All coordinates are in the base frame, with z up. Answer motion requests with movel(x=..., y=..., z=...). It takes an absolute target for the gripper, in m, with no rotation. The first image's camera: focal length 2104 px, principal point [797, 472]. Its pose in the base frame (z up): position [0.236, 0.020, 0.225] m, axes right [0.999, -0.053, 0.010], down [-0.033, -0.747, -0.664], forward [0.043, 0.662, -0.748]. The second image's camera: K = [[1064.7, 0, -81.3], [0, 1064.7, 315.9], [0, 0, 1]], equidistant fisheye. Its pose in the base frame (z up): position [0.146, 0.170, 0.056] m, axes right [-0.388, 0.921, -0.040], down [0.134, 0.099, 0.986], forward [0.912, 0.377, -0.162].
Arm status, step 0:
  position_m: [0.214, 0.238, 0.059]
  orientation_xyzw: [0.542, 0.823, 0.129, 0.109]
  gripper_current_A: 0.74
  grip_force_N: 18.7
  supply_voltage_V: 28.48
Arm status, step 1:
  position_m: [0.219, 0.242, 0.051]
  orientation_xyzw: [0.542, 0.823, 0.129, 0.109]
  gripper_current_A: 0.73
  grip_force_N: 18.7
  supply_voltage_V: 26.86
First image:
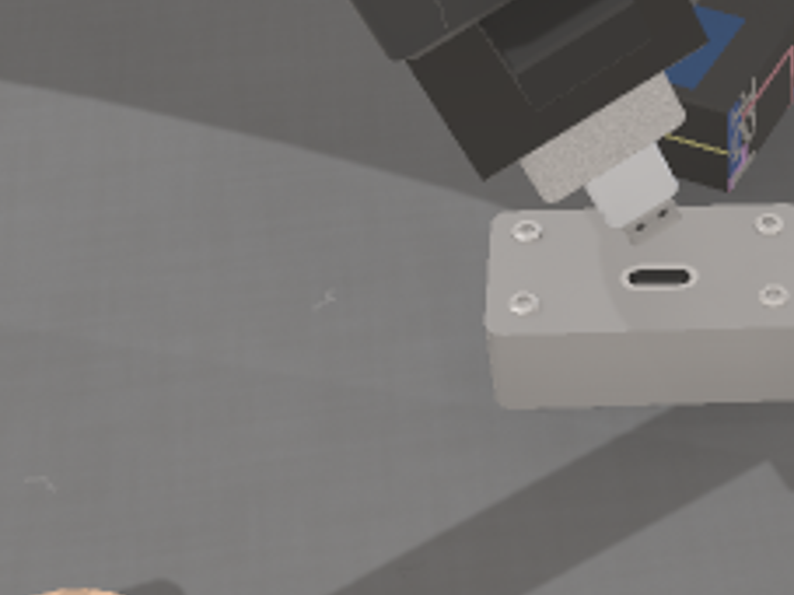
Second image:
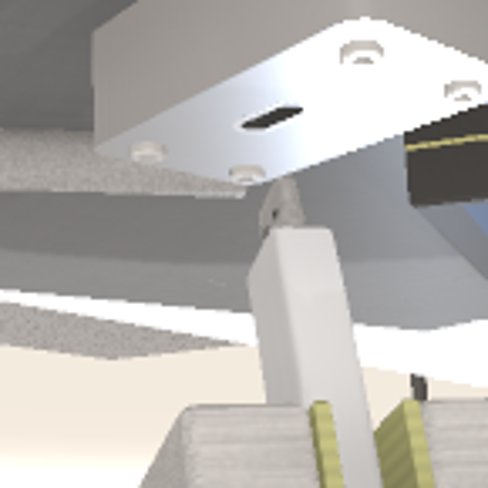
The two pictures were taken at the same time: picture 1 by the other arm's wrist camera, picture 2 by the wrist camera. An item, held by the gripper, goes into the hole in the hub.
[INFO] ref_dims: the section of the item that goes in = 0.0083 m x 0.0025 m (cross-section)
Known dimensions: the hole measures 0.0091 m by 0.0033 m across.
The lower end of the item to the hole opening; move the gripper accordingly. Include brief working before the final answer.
Now at [0.219, 0.242, 0.051]
Move by [0.000, 0.000, -0.009]
x: 0.219 + 0.000 = 0.219
y: 0.242 + 0.000 = 0.242
z: 0.051 - 0.009 = 0.042
=> movel(x=0.219, y=0.242, z=0.042)
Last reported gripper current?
0.73 A
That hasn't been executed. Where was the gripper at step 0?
[0.214, 0.238, 0.059]
